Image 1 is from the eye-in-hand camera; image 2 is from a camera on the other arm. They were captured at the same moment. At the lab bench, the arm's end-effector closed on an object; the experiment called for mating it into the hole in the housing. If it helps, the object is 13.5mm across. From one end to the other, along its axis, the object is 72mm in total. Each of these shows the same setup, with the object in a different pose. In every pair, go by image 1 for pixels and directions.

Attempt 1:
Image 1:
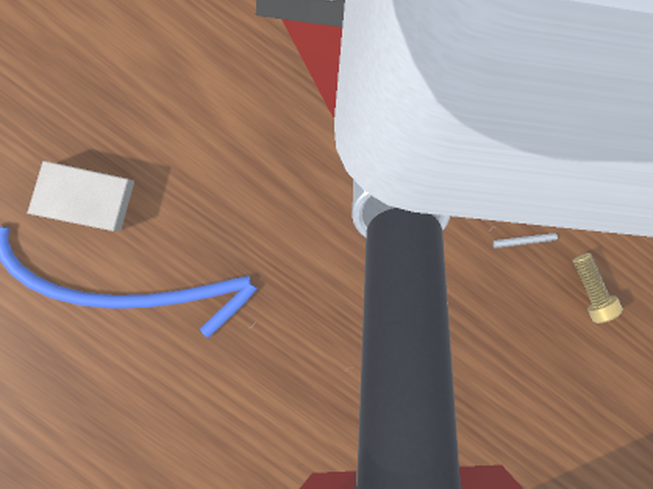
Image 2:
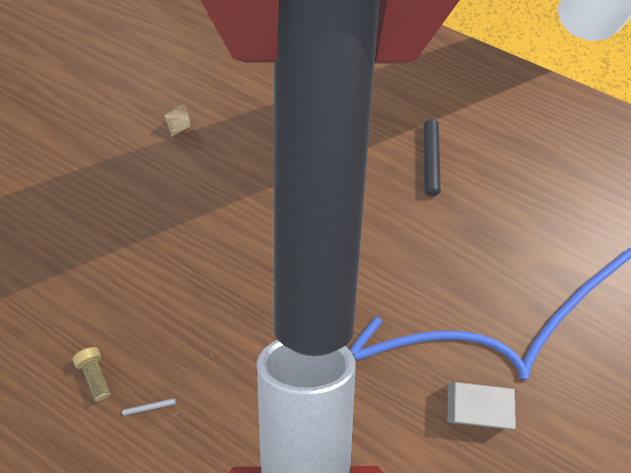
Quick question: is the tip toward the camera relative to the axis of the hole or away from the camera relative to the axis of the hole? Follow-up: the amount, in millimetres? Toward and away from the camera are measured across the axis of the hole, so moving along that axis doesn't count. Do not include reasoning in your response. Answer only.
toward, 8.2 mm
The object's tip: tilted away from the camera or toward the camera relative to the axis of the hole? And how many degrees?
away, 2.0°
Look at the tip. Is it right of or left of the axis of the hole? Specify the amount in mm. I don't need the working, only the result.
right, 0.5 mm
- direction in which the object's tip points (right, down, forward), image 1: [-0.03, -0.61, 0.79]

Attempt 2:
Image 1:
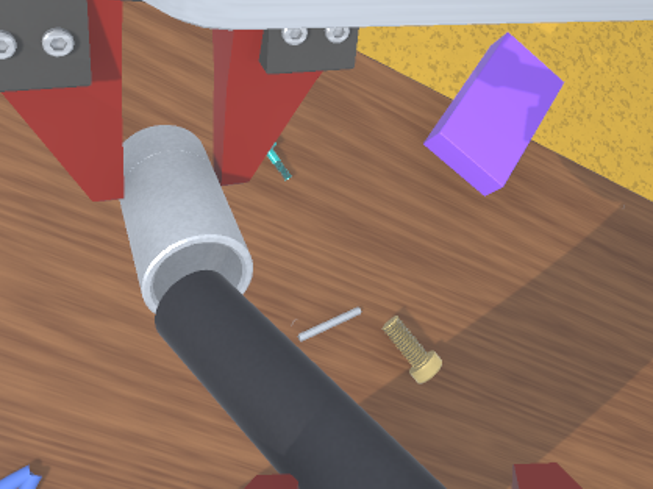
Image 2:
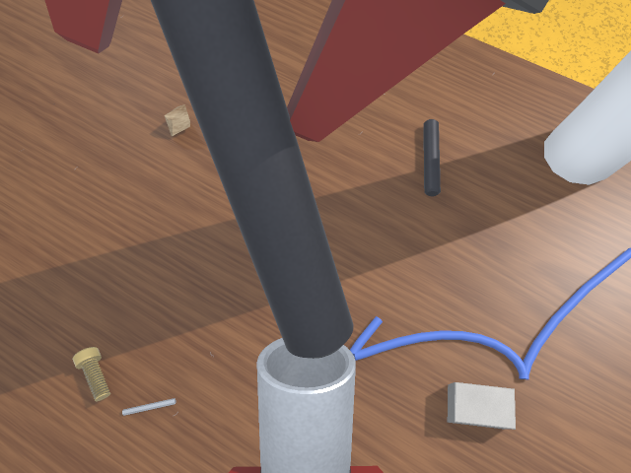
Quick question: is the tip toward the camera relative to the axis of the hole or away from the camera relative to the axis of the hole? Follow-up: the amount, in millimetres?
toward, 0.6 mm
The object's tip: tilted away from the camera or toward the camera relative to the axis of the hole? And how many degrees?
away, 0.1°
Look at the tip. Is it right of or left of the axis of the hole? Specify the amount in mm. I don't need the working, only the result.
left, 2.8 mm
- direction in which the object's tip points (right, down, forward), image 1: [-0.68, -0.36, 0.64]

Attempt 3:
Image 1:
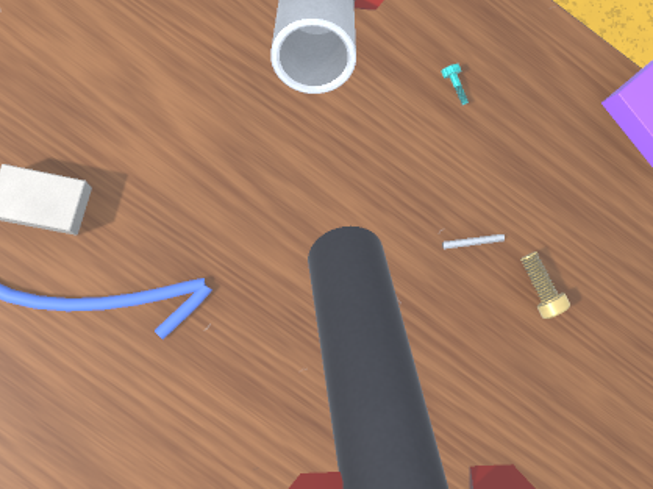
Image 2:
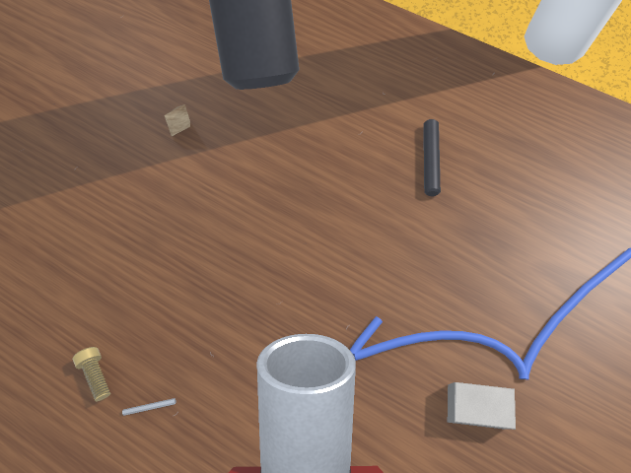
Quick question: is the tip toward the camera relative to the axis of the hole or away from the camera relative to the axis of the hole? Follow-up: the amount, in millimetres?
away, 12.2 mm
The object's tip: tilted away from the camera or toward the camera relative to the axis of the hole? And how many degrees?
away, 1.0°
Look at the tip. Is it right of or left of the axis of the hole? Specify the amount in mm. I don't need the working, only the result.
right, 6.8 mm
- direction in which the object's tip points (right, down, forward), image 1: [-0.22, -0.51, 0.83]

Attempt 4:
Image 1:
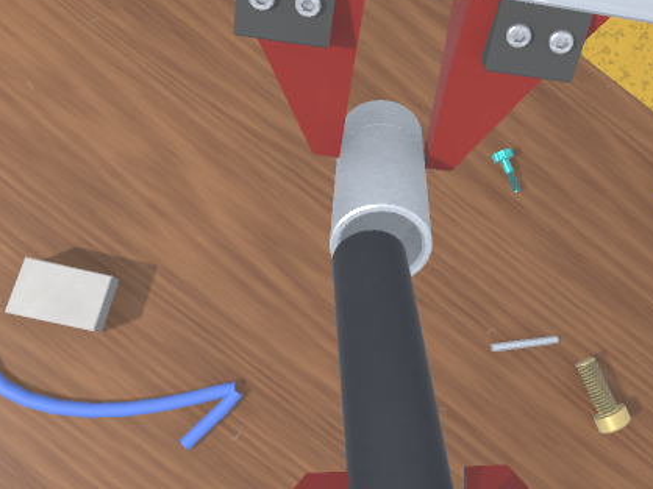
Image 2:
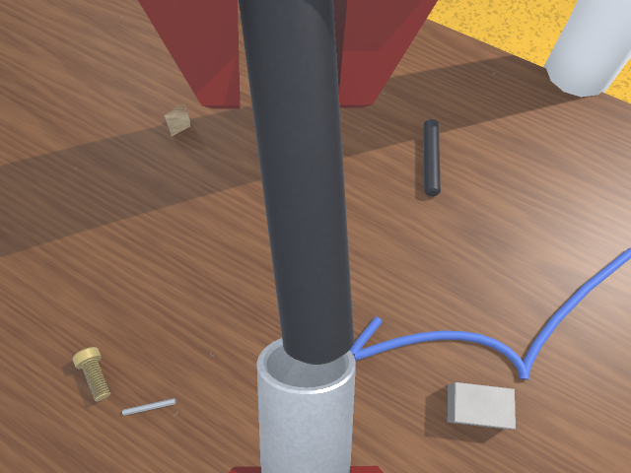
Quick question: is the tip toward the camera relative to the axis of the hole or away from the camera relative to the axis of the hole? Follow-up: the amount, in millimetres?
toward, 1.0 mm
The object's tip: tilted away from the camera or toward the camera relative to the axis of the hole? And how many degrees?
away, 0.3°
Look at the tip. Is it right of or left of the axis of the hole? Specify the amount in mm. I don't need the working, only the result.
left, 2.3 mm
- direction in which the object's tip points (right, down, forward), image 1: [-0.15, -0.49, 0.86]
